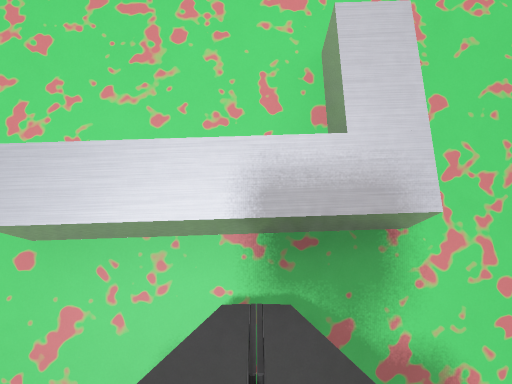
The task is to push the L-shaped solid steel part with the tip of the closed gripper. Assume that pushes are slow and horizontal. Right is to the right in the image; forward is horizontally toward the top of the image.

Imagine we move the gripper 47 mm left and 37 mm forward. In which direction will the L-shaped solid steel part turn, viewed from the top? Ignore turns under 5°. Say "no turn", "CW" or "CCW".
CW
